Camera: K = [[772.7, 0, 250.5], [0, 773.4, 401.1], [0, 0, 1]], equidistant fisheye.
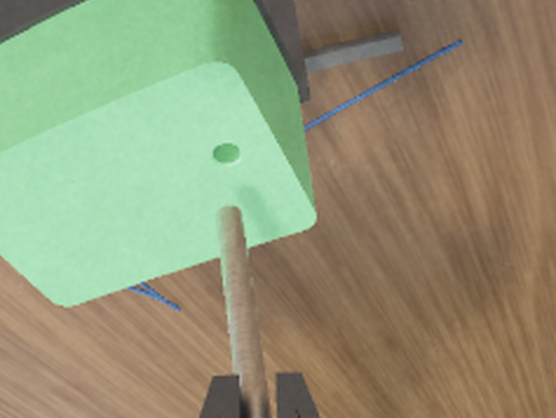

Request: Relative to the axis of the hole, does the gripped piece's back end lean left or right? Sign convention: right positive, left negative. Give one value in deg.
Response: 4

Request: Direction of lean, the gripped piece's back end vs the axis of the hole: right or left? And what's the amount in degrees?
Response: 4° right

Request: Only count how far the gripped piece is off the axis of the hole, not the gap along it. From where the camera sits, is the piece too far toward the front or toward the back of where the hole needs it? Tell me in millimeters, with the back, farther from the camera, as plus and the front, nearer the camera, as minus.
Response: -0.9 mm

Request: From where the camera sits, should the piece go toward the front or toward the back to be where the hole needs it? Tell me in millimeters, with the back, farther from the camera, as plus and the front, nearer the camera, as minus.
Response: +0.9 mm

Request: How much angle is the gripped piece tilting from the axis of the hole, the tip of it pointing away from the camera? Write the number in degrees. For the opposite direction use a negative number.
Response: -1

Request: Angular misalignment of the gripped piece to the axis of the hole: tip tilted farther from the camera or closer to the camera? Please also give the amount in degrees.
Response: 1° closer
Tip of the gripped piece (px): (228, 211)
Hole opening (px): (226, 155)
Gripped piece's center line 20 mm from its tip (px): (240, 300)
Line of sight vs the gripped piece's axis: 48°
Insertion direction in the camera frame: [-0.05, -0.87, 0.48]
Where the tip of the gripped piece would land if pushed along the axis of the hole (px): (225, 151)
